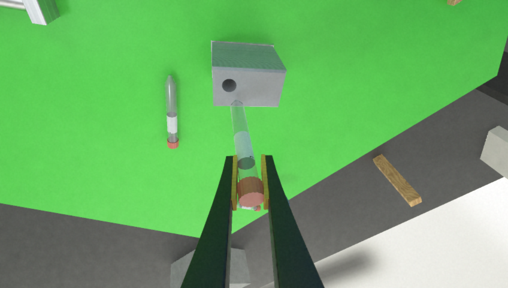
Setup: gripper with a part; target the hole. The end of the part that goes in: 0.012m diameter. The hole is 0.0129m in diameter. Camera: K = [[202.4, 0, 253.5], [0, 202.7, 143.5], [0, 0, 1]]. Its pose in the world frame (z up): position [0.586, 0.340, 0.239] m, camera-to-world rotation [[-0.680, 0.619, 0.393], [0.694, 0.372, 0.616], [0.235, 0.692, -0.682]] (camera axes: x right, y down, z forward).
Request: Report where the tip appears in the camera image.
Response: [236, 100]

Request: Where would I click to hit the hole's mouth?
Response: [229, 85]

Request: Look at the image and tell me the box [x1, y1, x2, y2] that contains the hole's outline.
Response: [222, 78, 236, 92]

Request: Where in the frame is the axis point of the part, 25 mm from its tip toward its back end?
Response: [238, 116]

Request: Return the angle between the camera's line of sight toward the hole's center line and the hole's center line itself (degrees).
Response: 29

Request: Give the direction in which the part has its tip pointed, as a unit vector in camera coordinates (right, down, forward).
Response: [-0.15, -0.68, 0.72]

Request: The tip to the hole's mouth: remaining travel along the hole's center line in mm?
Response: 5 mm

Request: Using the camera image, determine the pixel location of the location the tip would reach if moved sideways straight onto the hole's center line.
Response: [229, 88]

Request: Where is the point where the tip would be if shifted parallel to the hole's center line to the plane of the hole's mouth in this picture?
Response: [235, 97]

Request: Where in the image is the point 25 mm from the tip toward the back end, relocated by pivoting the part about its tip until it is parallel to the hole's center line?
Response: [238, 116]

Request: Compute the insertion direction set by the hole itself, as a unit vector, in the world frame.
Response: [-0.06, 0.07, -1.00]

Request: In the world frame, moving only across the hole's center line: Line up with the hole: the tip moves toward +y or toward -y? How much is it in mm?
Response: 13 mm -y

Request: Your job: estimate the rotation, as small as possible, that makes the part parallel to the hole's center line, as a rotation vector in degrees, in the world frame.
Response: [-1, 1, 0]

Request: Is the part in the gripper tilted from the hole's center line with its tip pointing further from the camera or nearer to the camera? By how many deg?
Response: 1° further

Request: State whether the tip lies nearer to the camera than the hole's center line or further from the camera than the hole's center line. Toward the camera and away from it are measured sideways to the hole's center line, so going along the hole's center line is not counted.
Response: further

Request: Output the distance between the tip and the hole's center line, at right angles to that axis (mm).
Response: 14
